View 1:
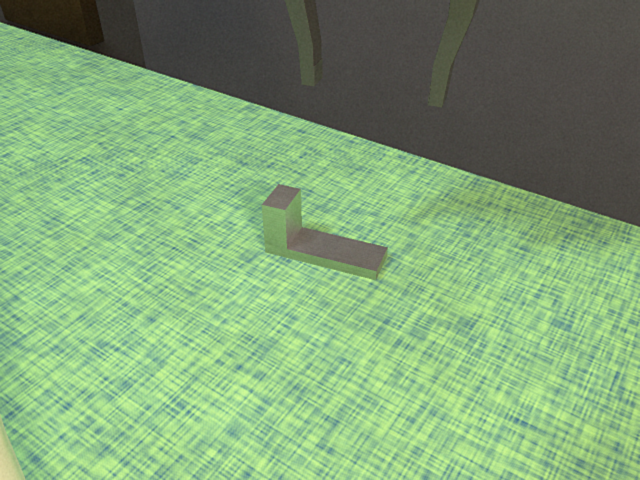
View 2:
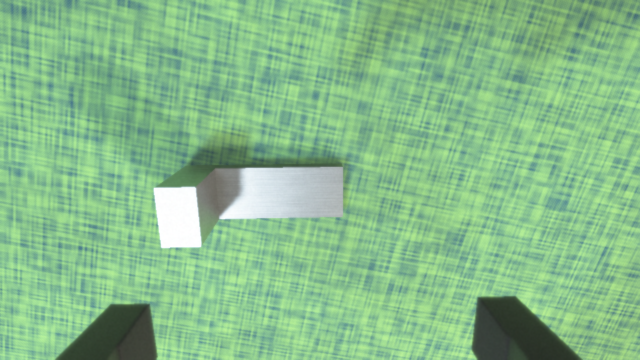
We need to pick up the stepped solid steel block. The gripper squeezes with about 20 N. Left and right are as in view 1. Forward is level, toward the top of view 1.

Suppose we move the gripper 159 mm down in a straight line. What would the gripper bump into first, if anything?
The stepped solid steel block
